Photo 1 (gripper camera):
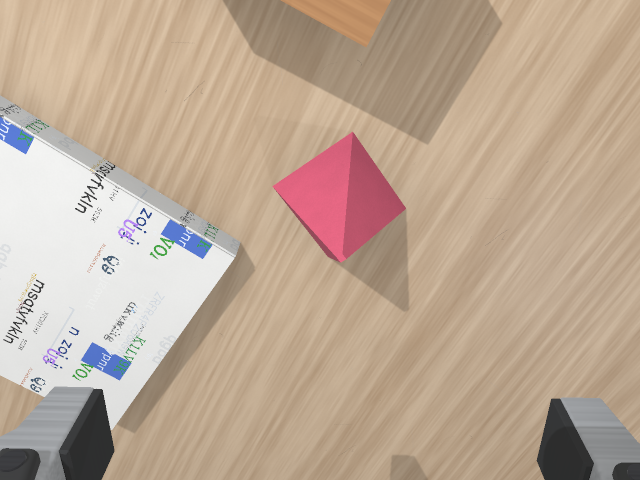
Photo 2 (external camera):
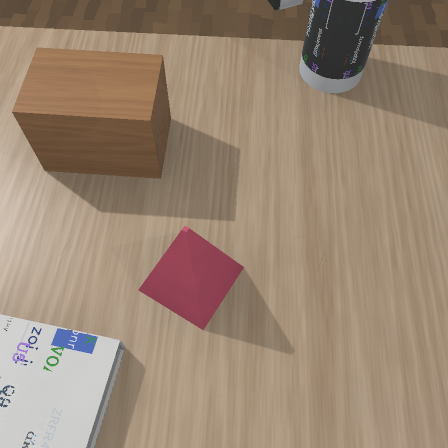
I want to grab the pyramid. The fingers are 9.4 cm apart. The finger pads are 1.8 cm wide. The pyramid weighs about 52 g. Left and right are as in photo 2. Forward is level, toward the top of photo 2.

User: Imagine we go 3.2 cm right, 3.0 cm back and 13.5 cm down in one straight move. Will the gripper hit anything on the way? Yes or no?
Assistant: No
